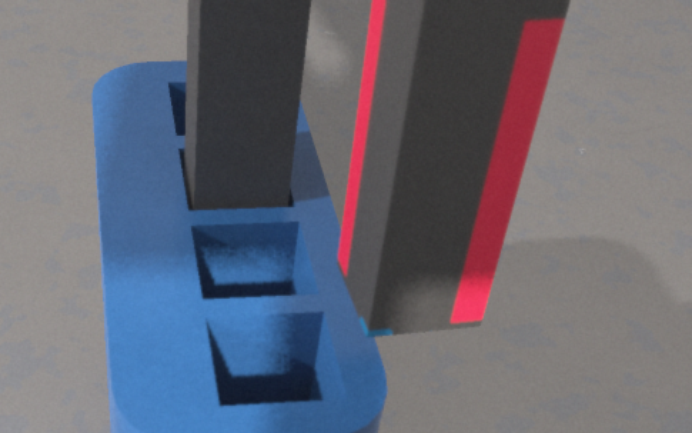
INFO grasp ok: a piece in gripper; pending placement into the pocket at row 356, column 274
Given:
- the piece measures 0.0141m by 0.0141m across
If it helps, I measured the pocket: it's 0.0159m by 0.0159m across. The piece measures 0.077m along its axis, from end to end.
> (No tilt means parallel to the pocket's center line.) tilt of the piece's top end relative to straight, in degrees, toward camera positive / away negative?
-2°

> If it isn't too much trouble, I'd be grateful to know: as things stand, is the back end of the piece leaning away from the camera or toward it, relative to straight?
Away

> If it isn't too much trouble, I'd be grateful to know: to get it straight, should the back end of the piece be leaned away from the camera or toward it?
Toward

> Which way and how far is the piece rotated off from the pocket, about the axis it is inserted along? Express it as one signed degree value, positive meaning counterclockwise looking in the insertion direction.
+3°

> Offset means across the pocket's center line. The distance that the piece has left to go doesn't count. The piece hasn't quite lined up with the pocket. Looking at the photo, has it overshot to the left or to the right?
It has overshot to the right.

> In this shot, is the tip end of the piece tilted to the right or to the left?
It's tilted to the right.

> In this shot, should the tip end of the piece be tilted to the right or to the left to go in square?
It should be tilted to the left.

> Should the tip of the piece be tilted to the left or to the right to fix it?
The tip should be tilted to the left.

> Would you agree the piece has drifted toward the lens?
No
